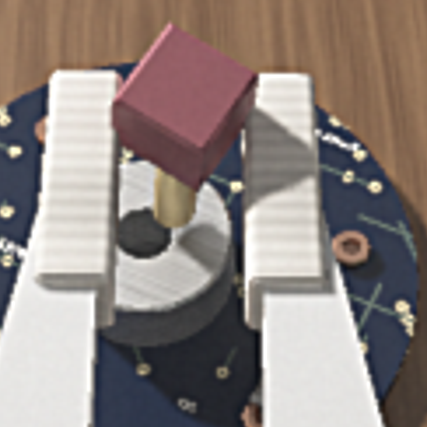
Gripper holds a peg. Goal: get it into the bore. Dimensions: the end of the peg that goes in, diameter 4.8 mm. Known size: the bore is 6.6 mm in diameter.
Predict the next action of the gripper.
Tilt the peg's tail end 3° left and 10° away from the camera, pivoting on its lower end. Move the peg 4 mm left and 2 mm towards the camera. Then push it straight in.
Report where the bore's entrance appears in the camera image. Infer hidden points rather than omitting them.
(144, 233)
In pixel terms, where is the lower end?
(174, 208)
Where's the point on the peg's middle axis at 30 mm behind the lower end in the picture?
(186, 88)
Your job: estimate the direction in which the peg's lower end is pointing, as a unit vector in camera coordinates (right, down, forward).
[-0.05, 0.45, 0.89]
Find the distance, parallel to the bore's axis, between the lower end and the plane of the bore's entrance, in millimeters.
2 mm
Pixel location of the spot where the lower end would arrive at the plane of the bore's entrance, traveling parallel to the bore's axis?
(174, 217)
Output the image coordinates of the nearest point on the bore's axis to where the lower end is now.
(143, 224)
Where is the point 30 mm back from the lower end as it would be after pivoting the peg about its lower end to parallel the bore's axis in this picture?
(163, 42)
